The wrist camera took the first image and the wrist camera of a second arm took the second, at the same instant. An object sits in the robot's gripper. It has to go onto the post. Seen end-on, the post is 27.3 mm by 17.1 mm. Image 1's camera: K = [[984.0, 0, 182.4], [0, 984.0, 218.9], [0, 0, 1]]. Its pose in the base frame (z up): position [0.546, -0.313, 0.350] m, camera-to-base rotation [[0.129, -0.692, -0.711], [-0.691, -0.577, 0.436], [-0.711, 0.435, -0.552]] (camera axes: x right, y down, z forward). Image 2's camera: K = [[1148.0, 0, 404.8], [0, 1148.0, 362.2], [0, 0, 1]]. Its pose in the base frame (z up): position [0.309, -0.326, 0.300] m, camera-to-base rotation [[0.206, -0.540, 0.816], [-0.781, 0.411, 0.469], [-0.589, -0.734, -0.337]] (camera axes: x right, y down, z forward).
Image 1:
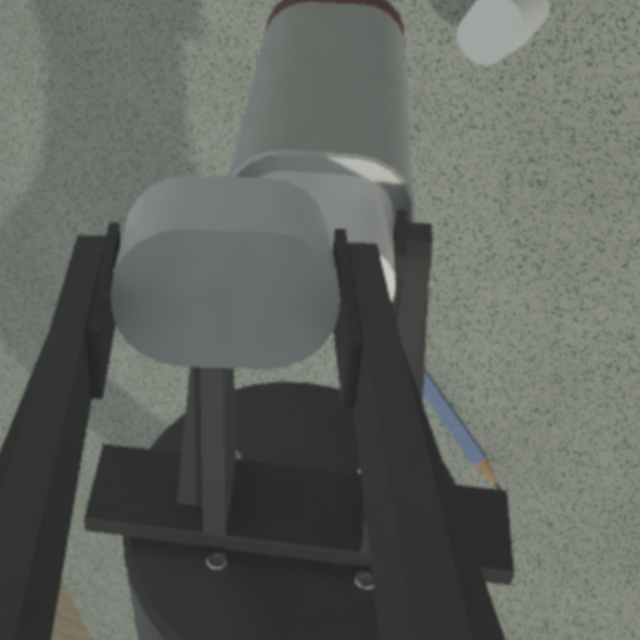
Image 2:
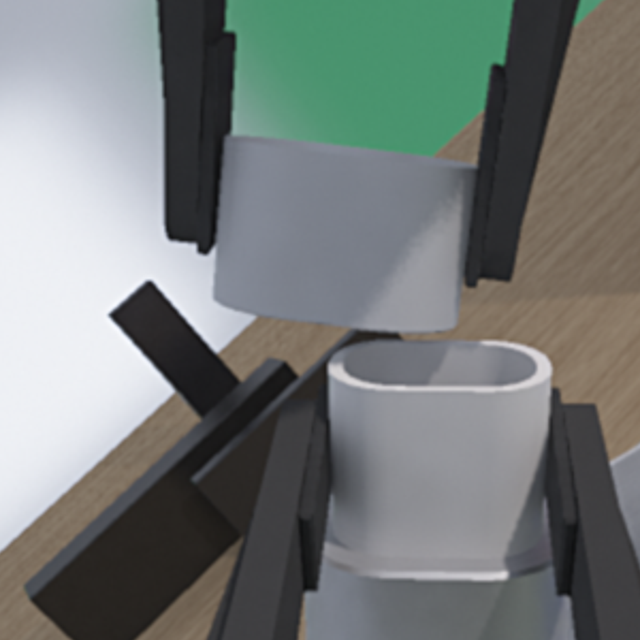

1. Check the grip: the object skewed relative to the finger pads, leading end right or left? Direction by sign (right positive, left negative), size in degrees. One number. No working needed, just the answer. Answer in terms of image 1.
0
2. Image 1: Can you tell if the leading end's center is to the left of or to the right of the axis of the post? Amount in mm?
14.6 mm left
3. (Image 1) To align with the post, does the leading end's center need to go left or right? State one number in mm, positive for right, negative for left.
14.6
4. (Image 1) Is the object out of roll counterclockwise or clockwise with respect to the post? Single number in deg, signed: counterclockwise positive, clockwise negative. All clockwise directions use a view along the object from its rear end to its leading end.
0
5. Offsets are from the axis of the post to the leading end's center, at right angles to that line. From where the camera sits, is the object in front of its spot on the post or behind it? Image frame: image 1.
in front
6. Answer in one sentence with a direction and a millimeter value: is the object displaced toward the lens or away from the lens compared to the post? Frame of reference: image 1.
It is displaced 8.4 mm toward the lens.
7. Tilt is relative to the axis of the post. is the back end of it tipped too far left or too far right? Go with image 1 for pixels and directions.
right
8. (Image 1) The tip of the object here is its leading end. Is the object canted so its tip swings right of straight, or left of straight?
Left
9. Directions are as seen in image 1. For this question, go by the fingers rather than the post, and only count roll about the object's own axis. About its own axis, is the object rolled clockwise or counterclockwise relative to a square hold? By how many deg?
0°
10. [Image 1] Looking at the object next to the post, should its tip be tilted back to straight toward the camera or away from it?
Its tip should be tilted back toward the camera.
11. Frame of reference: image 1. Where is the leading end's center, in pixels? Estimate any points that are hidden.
(226, 239)
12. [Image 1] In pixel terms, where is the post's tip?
(310, 283)
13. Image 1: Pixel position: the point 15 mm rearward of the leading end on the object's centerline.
(225, 283)
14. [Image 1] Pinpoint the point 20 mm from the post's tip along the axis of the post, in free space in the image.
(303, 361)
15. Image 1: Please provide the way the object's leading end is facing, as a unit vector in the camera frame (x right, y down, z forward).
[0.05, -0.40, 0.91]
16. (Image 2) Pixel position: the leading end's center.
(335, 309)
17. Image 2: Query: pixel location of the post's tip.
(439, 364)
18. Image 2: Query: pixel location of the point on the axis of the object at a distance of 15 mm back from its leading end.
(347, 194)
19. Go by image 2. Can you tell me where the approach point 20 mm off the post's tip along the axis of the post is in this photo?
(441, 204)
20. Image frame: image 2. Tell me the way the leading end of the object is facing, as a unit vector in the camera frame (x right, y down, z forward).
[-0.12, 0.97, 0.23]
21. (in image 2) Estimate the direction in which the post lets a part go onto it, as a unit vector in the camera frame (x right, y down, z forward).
[0.00, 0.93, 0.36]
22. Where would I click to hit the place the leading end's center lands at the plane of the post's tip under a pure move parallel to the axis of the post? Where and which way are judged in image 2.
(335, 336)
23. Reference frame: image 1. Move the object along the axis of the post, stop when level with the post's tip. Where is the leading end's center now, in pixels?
(229, 227)
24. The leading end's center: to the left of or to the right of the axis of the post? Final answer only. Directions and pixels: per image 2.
left
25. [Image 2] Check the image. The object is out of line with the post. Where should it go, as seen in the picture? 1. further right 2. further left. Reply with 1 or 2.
1
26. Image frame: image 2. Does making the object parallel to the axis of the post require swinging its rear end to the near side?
yes
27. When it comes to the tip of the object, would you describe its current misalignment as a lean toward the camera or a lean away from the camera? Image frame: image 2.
Toward
